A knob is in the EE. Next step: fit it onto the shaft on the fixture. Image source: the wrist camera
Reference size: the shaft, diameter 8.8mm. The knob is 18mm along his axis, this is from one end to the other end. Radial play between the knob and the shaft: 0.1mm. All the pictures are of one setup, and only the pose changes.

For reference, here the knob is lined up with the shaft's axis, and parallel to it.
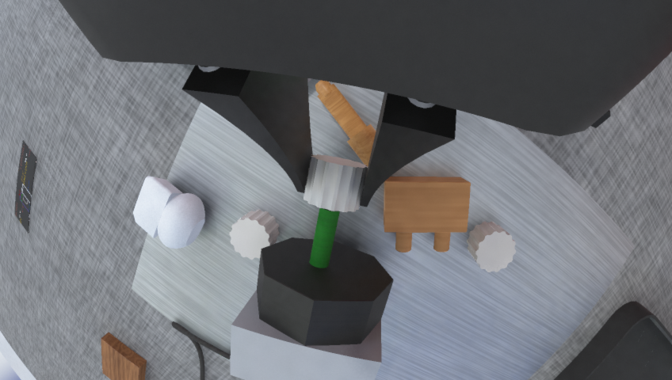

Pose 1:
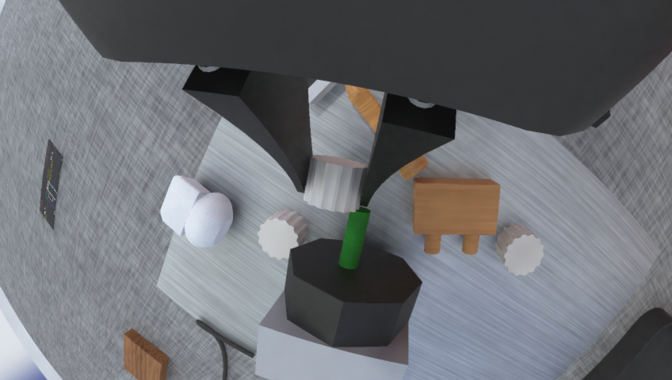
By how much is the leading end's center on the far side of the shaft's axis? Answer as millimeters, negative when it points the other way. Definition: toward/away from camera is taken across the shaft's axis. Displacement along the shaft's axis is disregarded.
0
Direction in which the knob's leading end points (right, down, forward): [-0.19, 0.96, 0.23]

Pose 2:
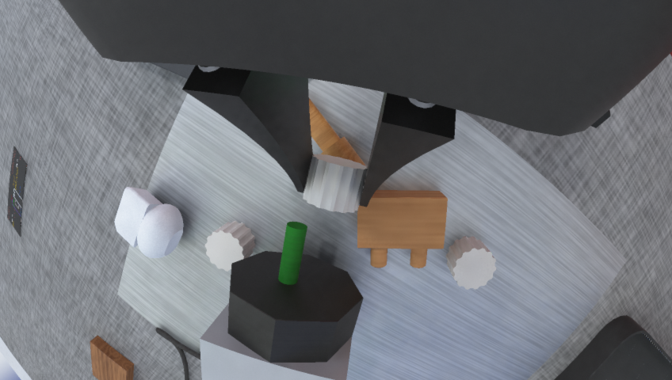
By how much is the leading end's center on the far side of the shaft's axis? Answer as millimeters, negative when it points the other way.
5
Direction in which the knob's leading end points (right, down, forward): [-0.23, 0.95, 0.23]

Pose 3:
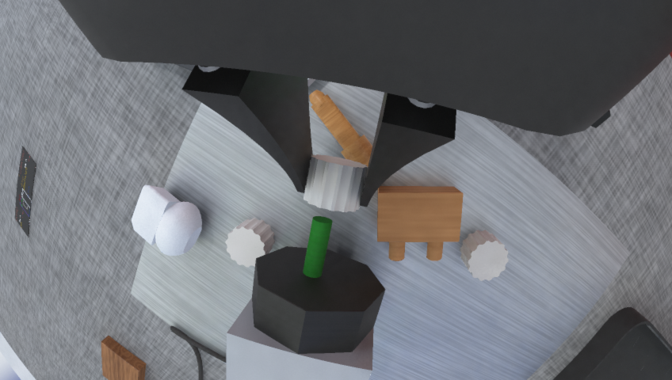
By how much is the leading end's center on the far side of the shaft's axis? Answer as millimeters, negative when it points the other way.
-1
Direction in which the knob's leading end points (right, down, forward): [-0.19, 0.96, 0.21]

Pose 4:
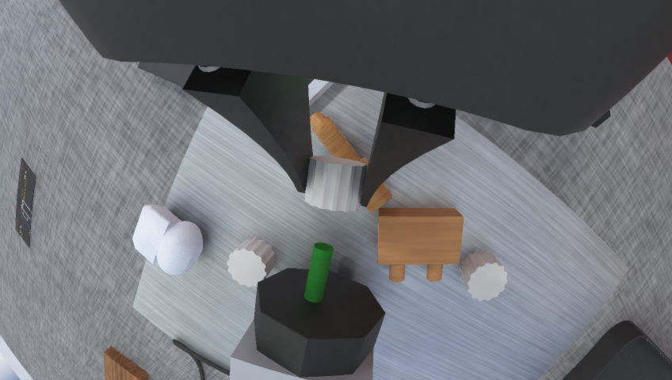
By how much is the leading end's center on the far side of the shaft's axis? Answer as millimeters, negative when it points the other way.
2
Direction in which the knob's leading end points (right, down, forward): [-0.14, 0.97, 0.21]

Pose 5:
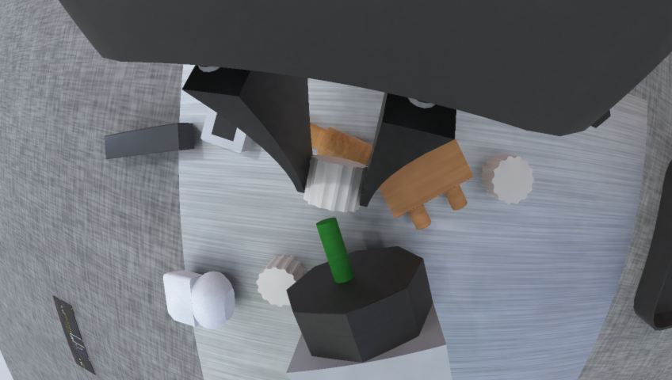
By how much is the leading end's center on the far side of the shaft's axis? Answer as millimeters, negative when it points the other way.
5
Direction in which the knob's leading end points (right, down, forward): [-0.19, 0.96, 0.21]

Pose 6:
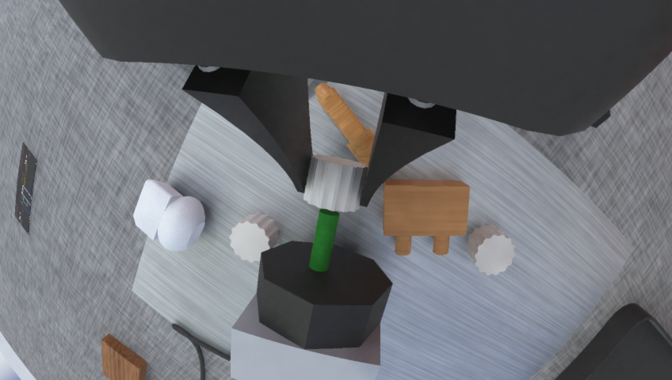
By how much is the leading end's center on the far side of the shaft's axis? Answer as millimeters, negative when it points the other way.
0
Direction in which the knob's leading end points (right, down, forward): [-0.19, 0.96, 0.21]

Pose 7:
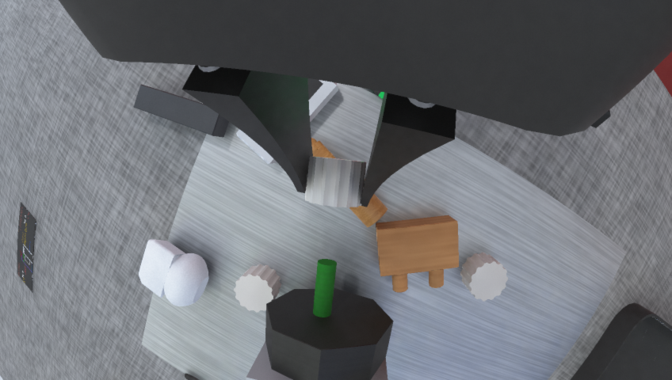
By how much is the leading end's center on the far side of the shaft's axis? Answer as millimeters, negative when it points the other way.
-5
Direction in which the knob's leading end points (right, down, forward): [-0.10, 0.99, 0.11]
